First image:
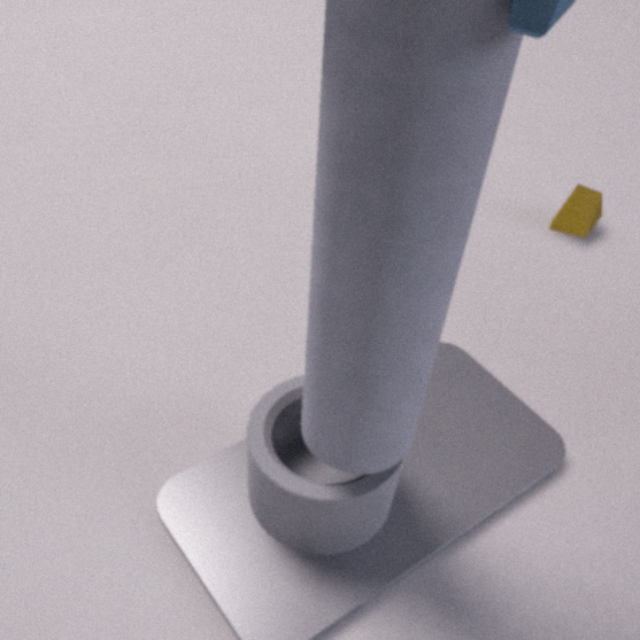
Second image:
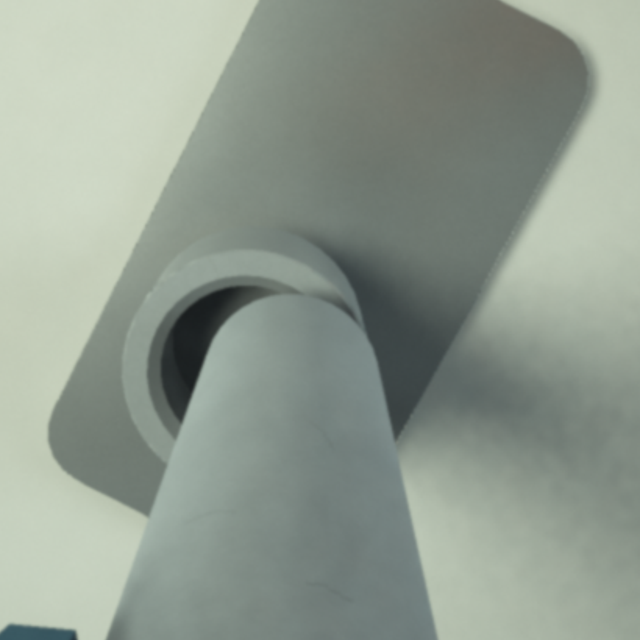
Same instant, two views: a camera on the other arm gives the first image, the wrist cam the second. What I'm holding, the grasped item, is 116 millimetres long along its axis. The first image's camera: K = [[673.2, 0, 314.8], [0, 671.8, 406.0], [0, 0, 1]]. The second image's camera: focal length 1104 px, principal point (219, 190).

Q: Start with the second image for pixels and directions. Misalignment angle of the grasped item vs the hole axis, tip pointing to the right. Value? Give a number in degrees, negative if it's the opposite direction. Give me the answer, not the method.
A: 1

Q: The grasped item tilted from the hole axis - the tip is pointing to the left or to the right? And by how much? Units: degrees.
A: Right, 1°

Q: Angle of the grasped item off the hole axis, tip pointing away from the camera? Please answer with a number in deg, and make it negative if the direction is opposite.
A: 0

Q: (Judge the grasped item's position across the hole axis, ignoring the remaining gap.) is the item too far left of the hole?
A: no

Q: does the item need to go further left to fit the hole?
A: yes

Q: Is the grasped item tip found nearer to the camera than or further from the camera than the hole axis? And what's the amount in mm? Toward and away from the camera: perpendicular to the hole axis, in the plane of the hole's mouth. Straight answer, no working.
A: Nearer, 1 mm

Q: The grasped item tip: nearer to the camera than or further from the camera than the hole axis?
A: Nearer
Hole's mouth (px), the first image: (327, 431)
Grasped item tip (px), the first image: (357, 427)
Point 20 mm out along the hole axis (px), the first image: (334, 379)
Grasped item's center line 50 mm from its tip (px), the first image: (383, 266)
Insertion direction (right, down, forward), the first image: [-0.06, 0.63, 0.77]
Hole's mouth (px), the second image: (246, 374)
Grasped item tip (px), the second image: (290, 379)
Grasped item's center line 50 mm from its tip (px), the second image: (282, 506)
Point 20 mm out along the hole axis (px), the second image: (239, 411)
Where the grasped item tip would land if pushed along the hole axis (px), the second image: (291, 370)
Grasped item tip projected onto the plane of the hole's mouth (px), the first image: (354, 440)
